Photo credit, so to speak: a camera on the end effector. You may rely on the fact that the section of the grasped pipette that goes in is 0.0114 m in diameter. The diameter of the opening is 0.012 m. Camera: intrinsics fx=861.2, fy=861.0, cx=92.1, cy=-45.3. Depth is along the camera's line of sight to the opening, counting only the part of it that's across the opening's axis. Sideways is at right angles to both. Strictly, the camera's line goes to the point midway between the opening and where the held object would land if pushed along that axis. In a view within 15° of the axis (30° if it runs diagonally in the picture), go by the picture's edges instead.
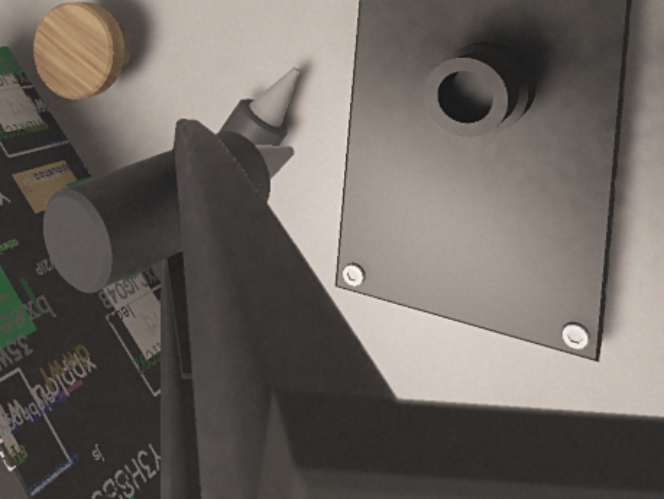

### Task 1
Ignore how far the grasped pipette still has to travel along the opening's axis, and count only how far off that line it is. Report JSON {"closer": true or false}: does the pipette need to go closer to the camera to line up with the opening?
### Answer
{"closer": true}
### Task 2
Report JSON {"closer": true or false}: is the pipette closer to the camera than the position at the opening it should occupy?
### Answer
{"closer": false}
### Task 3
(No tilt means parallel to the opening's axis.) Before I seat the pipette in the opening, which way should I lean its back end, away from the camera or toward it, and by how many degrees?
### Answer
Toward the camera, by 17 degrees.
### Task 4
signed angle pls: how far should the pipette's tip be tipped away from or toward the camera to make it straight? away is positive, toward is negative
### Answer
+17°
